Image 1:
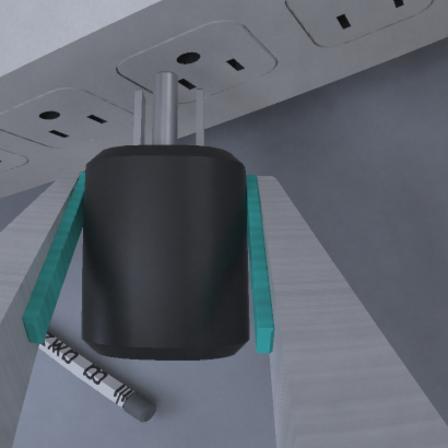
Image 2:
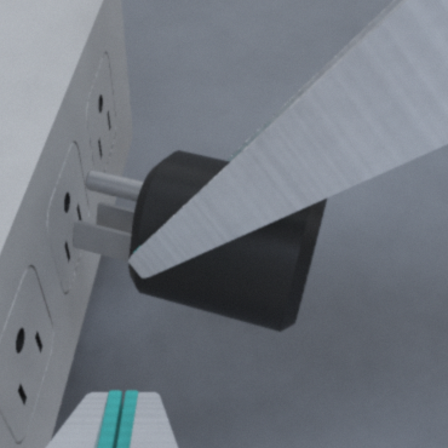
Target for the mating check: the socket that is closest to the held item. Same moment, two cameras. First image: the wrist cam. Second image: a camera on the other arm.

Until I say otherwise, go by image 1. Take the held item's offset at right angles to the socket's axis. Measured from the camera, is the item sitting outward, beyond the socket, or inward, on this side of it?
Inward
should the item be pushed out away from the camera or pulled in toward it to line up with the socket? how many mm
pushed out away from the camera, 7.9 mm
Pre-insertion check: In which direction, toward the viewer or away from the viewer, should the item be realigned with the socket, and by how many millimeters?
Away from the viewer, 7.9 mm
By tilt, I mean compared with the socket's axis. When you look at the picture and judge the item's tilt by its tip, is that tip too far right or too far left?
The tip is too far right.
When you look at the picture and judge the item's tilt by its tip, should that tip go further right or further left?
The tip should go further left.
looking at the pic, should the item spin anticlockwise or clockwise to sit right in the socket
anticlockwise
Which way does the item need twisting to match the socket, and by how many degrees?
Counterclockwise, 25°
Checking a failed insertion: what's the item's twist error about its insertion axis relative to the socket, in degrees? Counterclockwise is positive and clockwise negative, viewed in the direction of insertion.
-25°
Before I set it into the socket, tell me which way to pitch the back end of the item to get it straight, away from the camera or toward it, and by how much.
Toward the camera by 5°
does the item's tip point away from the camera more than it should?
no
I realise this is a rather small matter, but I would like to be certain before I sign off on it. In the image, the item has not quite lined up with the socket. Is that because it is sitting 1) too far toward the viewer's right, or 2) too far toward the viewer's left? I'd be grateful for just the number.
2
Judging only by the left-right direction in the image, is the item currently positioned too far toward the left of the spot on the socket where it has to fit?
Yes
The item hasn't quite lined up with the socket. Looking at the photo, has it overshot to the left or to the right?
It has overshot to the left.
